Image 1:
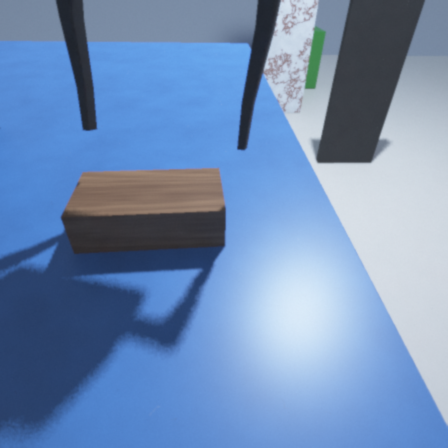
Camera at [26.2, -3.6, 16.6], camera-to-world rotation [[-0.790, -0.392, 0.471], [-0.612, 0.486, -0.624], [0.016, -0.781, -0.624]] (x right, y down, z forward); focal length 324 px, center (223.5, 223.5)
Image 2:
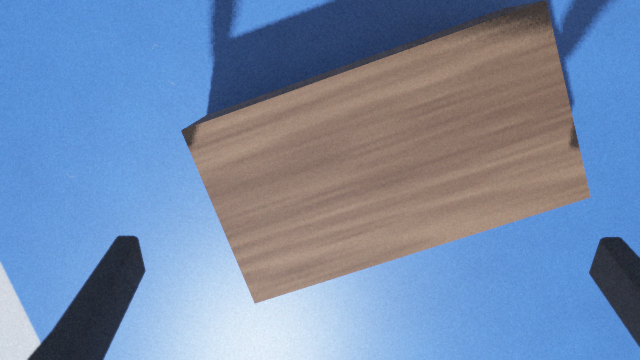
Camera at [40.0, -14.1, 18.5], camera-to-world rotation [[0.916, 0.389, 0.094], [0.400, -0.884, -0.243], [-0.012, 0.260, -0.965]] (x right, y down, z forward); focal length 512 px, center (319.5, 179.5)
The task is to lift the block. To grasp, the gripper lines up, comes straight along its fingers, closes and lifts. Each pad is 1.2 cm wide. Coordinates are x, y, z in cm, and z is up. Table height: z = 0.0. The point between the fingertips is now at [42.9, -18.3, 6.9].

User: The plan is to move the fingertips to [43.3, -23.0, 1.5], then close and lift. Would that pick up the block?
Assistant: No.

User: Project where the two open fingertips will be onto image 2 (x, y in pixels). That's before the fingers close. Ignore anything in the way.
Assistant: [160, 309] and [459, 310]

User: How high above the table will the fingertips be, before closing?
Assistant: 1.5 cm
